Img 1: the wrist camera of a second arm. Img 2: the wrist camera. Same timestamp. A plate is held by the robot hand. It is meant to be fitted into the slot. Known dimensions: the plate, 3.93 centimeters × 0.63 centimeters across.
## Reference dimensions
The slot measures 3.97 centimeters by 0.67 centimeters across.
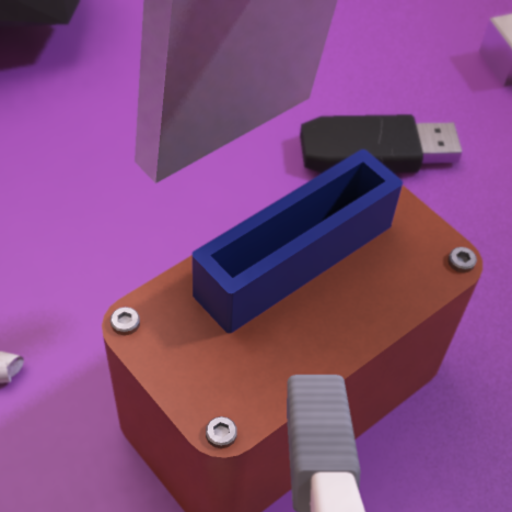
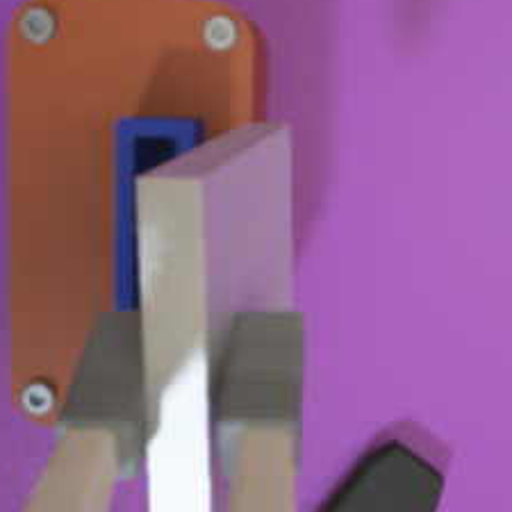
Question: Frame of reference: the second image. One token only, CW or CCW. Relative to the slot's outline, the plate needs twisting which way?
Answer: CW
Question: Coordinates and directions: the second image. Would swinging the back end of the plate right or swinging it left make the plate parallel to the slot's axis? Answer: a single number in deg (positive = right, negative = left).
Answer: +6
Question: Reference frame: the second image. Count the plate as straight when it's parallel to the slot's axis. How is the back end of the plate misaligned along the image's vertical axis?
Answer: Tilted down
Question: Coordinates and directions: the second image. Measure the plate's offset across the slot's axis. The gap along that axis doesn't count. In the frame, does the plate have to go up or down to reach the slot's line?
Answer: It has to go down in the frame.
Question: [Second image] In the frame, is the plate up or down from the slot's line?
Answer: It's up from the line in the frame.
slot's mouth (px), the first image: [301, 216]
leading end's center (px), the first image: [225, 129]
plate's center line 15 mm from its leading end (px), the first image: [236, 70]
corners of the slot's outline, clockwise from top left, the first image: [210, 255], [363, 161], [386, 181], [232, 278]
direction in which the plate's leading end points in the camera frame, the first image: [-0.15, 0.52, 0.84]
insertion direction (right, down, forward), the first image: [-0.04, 0.55, 0.83]
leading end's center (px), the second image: [271, 254]
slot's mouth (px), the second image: [153, 261]
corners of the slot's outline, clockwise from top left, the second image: [133, 135], [176, 137], [172, 382], [130, 381]
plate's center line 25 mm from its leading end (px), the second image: [239, 296]
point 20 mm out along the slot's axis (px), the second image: [128, 284]
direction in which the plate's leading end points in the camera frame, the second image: [0.10, -0.20, 0.97]
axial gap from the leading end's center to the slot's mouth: 10.1 mm
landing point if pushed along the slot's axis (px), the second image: [275, 244]
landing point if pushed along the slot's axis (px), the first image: [225, 166]
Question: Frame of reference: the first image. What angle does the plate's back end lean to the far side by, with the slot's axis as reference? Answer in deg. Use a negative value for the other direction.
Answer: -2
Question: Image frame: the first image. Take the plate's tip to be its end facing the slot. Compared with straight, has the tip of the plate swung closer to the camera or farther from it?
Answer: farther
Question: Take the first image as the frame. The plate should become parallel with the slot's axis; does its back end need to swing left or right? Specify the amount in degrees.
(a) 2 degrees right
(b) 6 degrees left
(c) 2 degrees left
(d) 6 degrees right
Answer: b
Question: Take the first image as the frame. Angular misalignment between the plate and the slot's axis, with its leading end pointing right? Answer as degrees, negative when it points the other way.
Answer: -6
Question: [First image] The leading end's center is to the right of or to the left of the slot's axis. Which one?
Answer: left
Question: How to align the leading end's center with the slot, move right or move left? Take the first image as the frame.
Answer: right
